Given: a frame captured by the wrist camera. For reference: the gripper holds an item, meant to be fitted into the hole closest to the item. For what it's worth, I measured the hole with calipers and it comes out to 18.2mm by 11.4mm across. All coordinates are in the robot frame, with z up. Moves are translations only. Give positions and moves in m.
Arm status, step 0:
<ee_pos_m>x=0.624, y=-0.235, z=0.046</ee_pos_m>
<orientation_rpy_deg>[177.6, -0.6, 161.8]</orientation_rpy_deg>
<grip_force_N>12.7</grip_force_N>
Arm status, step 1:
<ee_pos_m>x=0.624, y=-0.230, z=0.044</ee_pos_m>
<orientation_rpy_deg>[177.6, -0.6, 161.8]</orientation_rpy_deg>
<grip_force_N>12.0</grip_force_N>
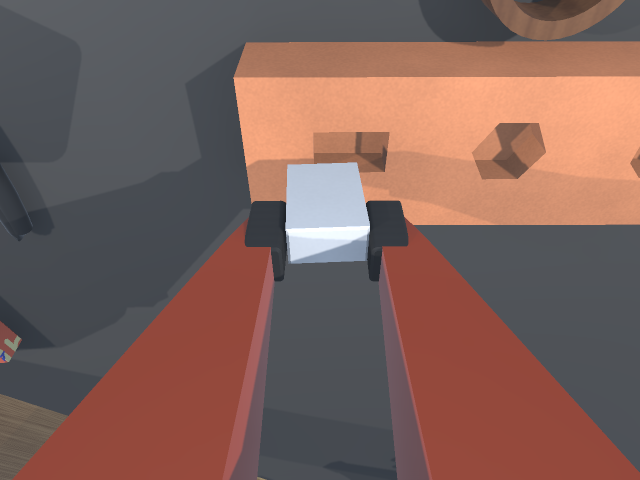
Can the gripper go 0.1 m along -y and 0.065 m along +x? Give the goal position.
x=0.689, y=-0.330, z=0.044
